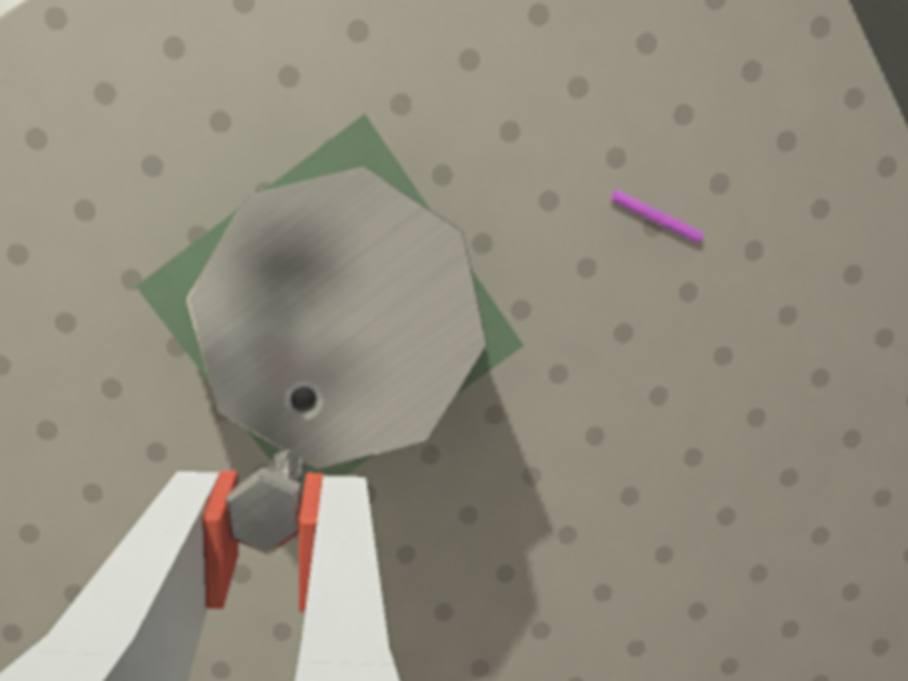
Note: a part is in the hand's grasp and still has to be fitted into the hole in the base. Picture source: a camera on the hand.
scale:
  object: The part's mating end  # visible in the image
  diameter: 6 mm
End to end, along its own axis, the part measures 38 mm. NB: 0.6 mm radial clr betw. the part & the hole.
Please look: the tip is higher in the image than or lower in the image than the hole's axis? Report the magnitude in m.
Lower, 0.0001 m
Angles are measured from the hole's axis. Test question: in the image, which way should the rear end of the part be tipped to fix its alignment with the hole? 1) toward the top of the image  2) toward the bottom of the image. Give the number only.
2
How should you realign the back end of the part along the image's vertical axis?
Tilt it down
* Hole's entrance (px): (303, 400)
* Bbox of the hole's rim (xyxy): [290, 386, 317, 414]
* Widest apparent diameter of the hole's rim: 28 px
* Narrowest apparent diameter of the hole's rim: 27 px
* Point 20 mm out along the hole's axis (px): (305, 413)
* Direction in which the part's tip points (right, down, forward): [0.02, -0.09, 1.00]
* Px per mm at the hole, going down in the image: 3.8
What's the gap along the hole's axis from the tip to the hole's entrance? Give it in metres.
Hard to tell when looking along the axis: roughly 0.0600 to 0.0820 m. A look from the side would help.
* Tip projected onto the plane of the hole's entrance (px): (287, 401)
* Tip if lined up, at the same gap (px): (311, 465)
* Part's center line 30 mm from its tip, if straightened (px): (287, 518)
